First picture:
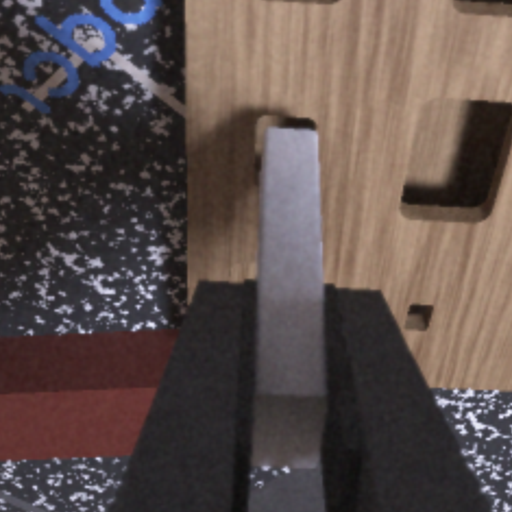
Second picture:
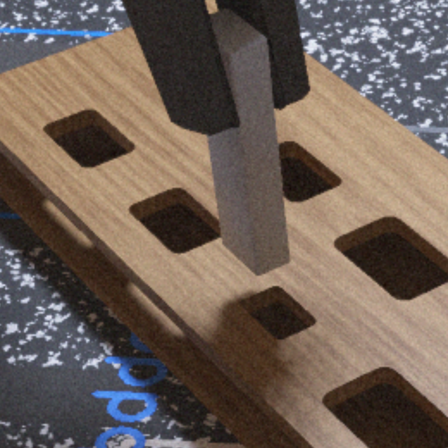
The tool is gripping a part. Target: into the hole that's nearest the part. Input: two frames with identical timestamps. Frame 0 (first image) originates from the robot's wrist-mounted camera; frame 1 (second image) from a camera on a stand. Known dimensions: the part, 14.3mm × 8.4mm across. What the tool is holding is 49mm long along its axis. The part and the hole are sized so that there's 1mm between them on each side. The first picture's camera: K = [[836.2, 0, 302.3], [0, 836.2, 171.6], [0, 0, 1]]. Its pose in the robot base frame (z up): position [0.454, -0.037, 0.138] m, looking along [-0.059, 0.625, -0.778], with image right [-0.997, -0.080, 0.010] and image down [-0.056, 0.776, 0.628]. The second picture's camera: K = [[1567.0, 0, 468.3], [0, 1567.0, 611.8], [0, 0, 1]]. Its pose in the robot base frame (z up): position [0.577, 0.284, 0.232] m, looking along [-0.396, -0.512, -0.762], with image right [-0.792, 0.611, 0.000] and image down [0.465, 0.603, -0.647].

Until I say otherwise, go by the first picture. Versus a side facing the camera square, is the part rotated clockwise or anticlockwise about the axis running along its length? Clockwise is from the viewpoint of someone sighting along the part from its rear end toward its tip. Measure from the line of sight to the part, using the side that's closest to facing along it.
Clockwise
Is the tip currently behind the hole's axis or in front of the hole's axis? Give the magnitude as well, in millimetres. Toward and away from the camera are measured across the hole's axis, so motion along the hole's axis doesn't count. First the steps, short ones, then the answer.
The first picture: tip at (287, 165), hole at (284, 154)
The second picture: tip at (256, 252), hole at (278, 312)
Let g be the gap along the axis, d the offset away from the first picture's camera, and s the offset to the right in the first picture
s ≈ 0.6 mm
In the first picture it looks 1.7 mm out along the axis: 0.61 g + 0.79 d = 1.7
In the second picture it looks 12.6 mm out along the axis: 0.78 g - 0.53 d + 0.33 s = 12.6
Solving: g = 11.4 mm, d = -6.6 mm
So: 6.6 mm in front
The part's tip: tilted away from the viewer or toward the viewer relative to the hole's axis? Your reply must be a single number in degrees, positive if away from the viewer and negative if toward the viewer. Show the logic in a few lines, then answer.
If it were straight, the part would be seen about 38° from end-on
It's seen about 38° from end-on
Its rear end leans 38 - 38 = 0°
So: 0
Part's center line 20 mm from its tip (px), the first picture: (287, 252)
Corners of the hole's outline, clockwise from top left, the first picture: (257, 114), (317, 118), (309, 191), (252, 188)
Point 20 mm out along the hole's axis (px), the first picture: (283, 232)
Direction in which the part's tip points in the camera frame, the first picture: [-0.01, -0.63, 0.78]
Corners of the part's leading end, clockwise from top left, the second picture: (220, 242), (254, 228), (292, 261), (257, 276)
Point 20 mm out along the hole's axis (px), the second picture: (269, 233)
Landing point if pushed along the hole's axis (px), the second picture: (261, 296)
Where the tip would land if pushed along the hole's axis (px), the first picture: (287, 123)
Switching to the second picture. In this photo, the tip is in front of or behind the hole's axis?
Behind
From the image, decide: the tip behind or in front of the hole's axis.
Behind
